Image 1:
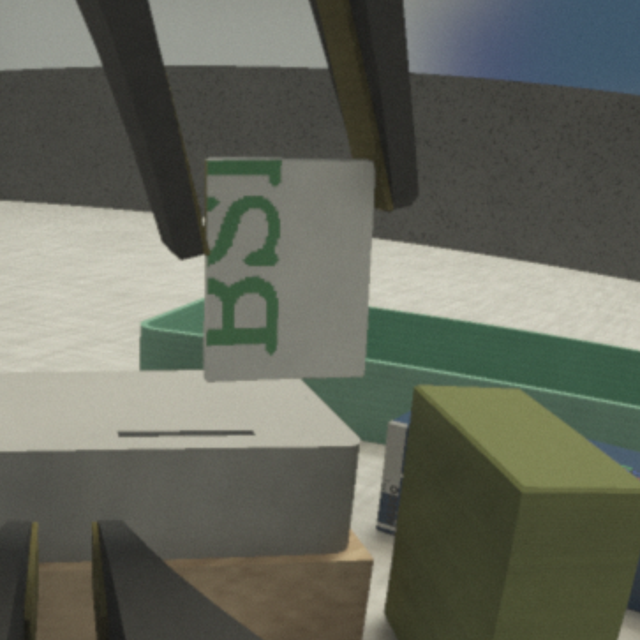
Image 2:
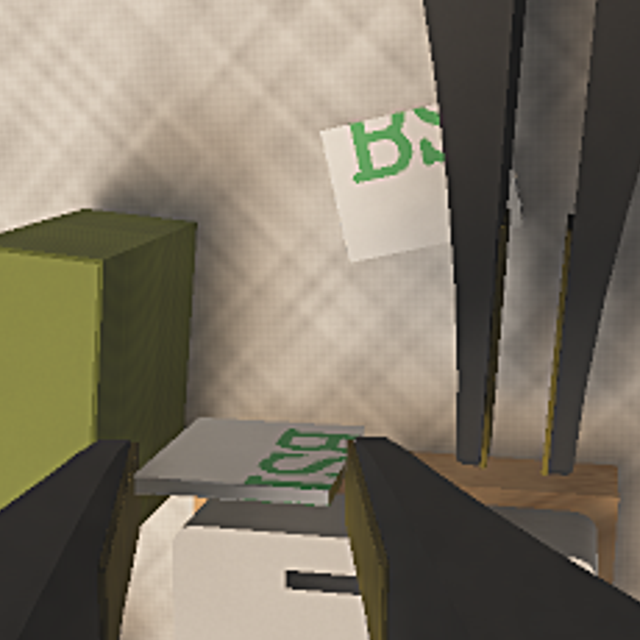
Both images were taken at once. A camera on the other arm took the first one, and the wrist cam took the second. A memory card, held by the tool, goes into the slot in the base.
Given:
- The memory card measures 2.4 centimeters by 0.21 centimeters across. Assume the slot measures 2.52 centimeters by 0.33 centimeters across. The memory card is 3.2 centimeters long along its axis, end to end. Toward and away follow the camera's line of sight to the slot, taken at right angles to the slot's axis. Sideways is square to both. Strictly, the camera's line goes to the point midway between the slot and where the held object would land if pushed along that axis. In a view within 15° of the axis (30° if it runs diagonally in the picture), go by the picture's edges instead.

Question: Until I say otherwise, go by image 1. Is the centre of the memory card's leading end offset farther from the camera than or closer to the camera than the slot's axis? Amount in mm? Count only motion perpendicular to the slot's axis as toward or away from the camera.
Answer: 28.6 mm closer
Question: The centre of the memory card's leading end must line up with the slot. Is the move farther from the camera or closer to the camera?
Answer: farther
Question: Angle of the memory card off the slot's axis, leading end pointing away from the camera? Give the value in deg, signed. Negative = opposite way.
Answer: 3.0
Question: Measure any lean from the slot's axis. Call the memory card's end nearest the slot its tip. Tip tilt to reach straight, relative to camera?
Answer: 3.0° toward the camera.
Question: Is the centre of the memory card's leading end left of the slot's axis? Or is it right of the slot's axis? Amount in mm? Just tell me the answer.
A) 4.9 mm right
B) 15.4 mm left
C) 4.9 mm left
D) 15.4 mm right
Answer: D
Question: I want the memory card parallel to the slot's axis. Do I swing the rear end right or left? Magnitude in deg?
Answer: 1.8° right
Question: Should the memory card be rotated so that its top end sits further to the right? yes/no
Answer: yes
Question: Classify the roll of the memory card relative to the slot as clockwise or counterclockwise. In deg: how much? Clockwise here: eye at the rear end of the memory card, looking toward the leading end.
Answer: 0.0°
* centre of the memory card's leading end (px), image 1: (284, 377)
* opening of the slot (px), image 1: (186, 433)
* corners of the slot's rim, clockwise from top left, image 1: (116, 431), (252, 429), (256, 435), (118, 437)
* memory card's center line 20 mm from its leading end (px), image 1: (289, 243)
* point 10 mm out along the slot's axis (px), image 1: (189, 380)
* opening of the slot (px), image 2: (360, 586)
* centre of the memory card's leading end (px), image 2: (281, 428)
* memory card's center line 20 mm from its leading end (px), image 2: (251, 465)
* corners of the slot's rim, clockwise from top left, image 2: (284, 569), (439, 583), (438, 602), (284, 588)
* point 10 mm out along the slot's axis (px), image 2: (349, 611)
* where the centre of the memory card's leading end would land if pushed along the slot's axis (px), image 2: (309, 395)
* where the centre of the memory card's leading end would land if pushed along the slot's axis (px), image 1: (275, 498)
